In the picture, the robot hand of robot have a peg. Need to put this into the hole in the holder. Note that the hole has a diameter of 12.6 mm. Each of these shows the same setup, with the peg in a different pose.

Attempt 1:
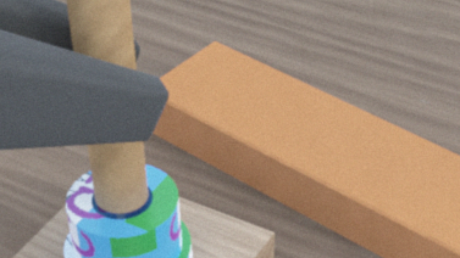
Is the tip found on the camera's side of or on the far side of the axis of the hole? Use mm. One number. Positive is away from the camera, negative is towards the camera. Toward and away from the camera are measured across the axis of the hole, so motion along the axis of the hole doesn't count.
0

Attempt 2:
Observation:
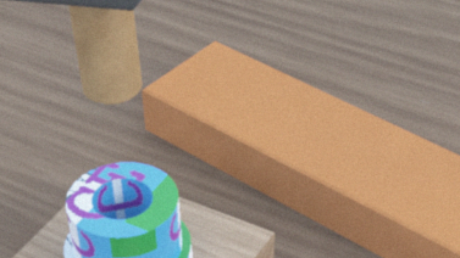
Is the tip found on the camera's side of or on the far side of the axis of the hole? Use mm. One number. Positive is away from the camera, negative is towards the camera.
-3

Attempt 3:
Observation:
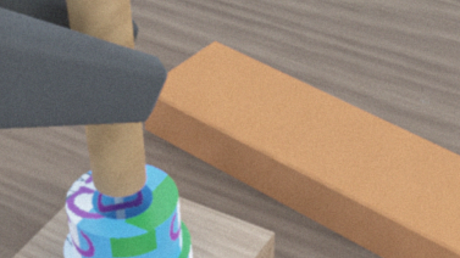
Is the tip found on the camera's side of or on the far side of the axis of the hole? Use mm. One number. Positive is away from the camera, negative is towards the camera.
0

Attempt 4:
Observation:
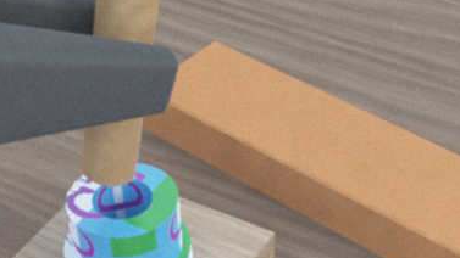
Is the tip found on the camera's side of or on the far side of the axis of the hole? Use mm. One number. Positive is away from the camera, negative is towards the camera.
-1

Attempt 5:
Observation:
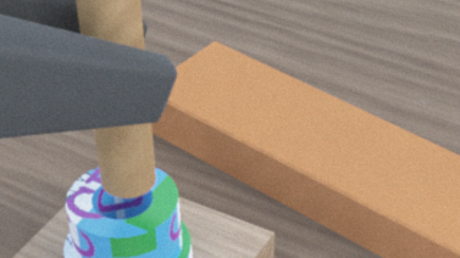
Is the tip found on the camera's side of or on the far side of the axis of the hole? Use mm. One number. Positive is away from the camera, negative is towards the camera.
-3

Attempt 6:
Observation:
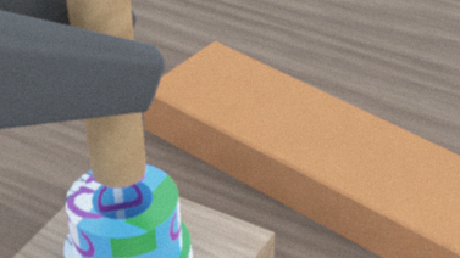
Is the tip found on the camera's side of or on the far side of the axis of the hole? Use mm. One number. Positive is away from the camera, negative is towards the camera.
0

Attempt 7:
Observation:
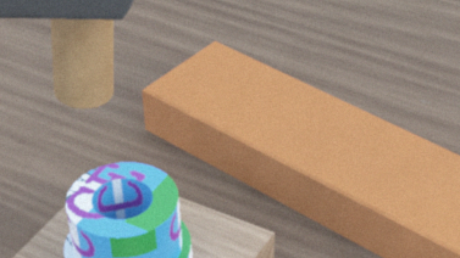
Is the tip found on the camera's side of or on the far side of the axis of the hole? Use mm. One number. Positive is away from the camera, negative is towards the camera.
-1

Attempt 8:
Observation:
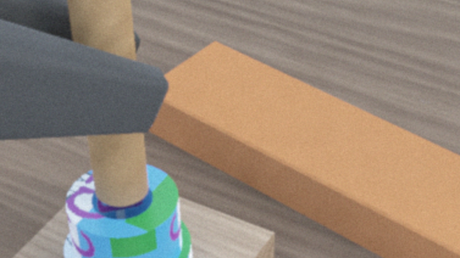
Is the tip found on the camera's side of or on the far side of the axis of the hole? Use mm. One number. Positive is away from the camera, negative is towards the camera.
0
